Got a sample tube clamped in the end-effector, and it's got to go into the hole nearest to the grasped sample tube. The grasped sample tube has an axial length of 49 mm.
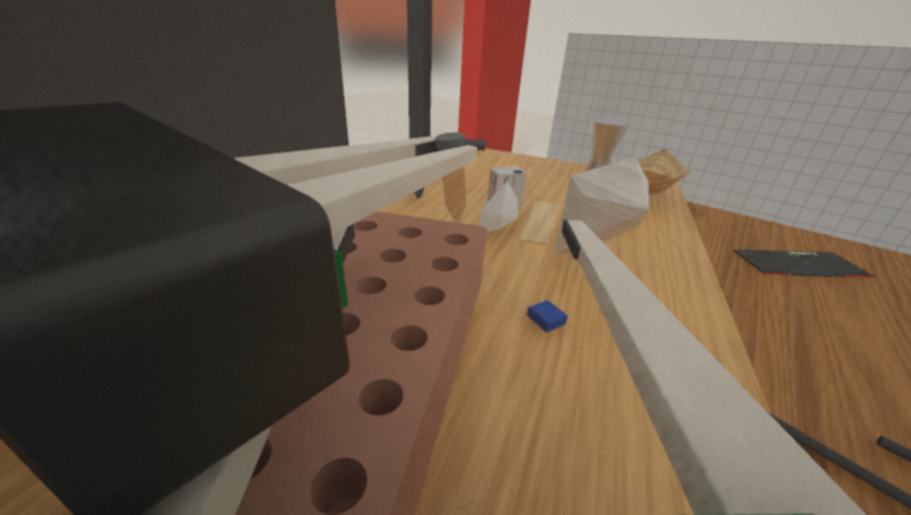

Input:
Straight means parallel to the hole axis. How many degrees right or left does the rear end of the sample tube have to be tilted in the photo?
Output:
7.4° right.
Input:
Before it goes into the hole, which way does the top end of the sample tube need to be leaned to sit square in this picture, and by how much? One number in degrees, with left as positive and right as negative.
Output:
-7.4°
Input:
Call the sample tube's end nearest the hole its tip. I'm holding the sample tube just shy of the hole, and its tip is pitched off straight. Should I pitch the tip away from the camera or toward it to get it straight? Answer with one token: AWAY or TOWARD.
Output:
TOWARD
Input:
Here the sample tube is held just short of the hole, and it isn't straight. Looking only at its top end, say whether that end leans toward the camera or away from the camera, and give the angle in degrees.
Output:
Toward the camera, 2.4°
